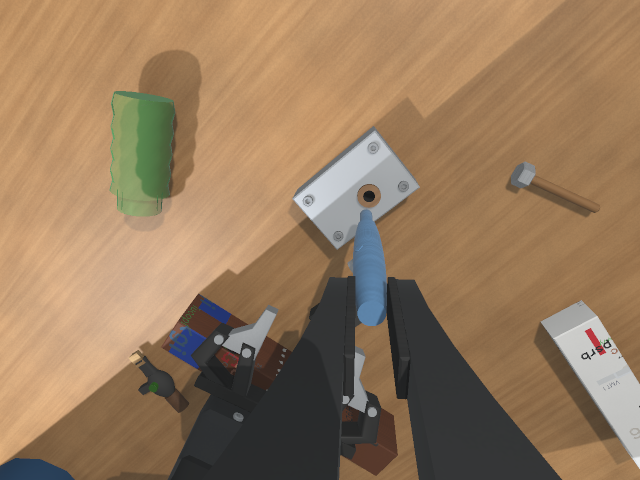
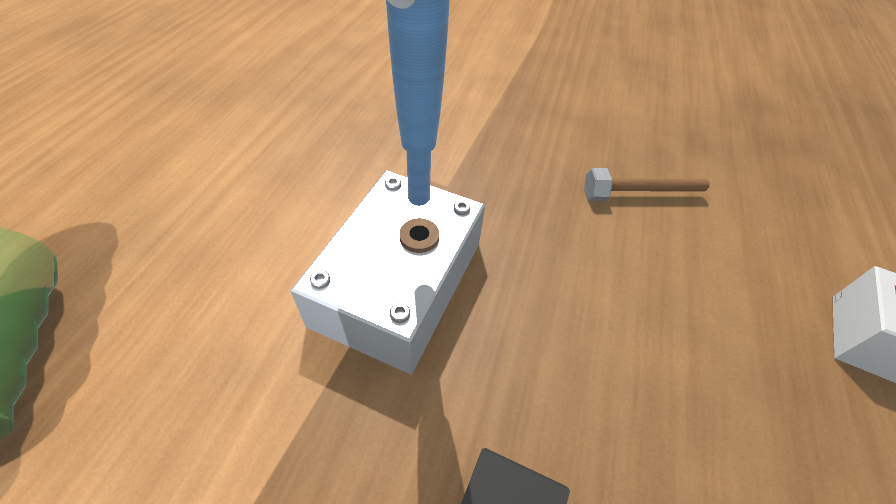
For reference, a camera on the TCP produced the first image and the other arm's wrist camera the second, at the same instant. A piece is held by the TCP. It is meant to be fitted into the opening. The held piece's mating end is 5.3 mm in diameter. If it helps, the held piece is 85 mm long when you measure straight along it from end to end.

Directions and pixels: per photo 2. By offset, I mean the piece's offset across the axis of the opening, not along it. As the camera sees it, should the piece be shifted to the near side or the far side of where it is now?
the far side
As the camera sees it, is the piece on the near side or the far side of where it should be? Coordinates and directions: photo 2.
the near side
